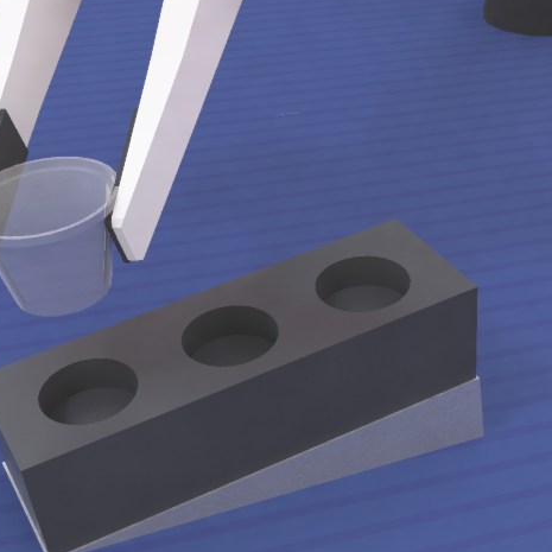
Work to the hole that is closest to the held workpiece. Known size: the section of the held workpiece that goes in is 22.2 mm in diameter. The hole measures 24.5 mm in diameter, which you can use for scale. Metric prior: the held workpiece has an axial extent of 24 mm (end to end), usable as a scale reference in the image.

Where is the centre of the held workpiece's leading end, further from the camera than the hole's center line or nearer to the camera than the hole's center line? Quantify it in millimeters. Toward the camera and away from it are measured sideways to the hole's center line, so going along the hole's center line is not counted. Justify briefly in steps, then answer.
Leading end at [63, 288], hole at [88, 390]
Gap along the axis ≈ 28.4 mm
Pushed straight in, it lands at [88, 382]
Its miss has a component of 7.5 px further from the camera
Scale that way ≈ 2.58 px/mm
Offset = 7.5 / 2.58 = 2.9 mm
Final answer: 2.9 mm further
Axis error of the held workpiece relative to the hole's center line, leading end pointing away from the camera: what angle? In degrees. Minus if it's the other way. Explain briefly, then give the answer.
If it were straight, the held workpiece would be seen about 56° from end-on
It's seen about 58° from end-on
Its rear end leans 58 - 56 = 2° further from the camera, so its leading end points nearer to the camera
Final answer: -2
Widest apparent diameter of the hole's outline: 102 px
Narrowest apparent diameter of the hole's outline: 63 px
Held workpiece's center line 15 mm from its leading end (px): [48, 231]
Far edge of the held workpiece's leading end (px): [57, 263]
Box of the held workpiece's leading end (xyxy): [16, 261, 111, 316]
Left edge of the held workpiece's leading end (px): [16, 300]
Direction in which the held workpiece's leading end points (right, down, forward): [0.14, 0.78, 0.61]
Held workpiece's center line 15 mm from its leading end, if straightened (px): [48, 232]
